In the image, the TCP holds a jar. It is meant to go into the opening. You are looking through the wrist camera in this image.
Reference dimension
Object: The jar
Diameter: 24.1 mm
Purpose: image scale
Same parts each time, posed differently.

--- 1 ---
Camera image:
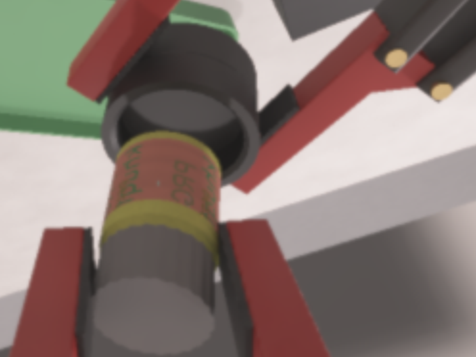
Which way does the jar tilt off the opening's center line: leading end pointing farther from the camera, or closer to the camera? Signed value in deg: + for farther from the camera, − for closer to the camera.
4
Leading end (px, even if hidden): (167, 165)

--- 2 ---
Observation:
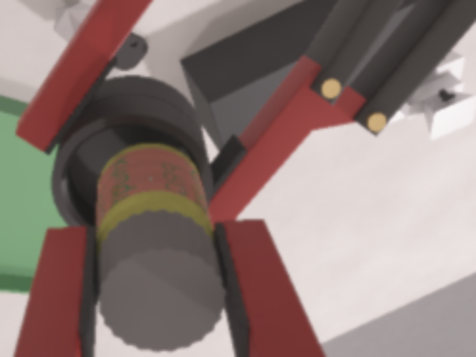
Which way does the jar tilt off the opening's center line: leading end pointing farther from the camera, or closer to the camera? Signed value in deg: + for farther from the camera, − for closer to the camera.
1
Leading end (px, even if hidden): (148, 185)
